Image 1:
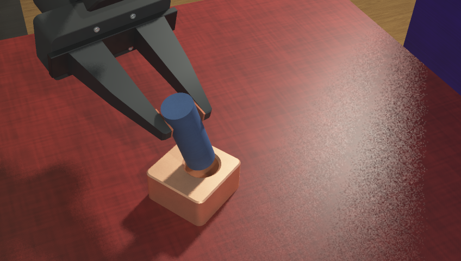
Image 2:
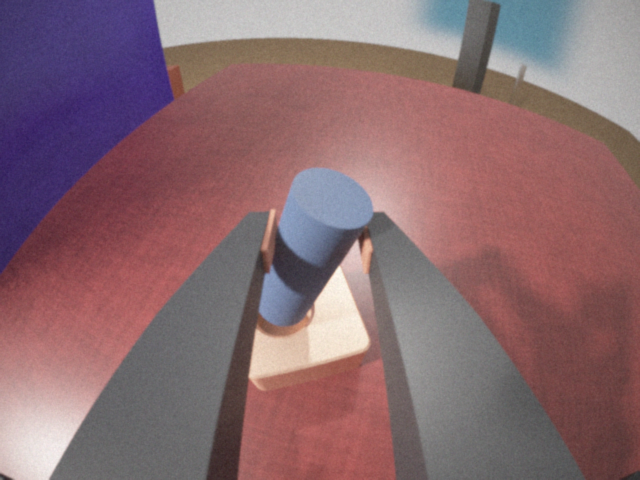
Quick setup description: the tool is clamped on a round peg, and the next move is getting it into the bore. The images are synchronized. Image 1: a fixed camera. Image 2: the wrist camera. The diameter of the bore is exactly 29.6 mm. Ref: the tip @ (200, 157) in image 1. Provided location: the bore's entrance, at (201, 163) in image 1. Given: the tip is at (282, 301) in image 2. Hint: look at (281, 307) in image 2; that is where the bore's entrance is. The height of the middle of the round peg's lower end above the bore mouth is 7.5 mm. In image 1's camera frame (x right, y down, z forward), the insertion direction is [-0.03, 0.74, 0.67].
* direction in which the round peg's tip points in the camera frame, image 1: [0.20, 0.59, 0.78]
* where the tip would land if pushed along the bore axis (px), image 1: (200, 163)
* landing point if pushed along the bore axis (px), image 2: (284, 308)
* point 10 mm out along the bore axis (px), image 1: (201, 155)
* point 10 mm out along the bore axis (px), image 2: (279, 298)
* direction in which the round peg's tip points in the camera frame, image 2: [-0.30, 0.62, 0.72]
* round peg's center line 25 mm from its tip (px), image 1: (192, 140)
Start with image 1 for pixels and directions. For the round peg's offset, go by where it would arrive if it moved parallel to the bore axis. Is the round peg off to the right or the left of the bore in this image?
The left
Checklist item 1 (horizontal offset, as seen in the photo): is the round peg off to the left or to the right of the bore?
Left
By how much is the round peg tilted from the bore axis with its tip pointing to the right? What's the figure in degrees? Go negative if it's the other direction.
+14
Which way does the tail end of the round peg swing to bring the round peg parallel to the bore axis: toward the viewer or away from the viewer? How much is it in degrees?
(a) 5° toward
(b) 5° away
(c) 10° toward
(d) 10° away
d
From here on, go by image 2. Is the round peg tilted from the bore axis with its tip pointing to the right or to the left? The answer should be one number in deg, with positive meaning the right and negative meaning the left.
-17
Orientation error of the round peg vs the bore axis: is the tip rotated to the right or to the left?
left
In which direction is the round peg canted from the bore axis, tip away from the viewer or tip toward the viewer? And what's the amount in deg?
away, 5°
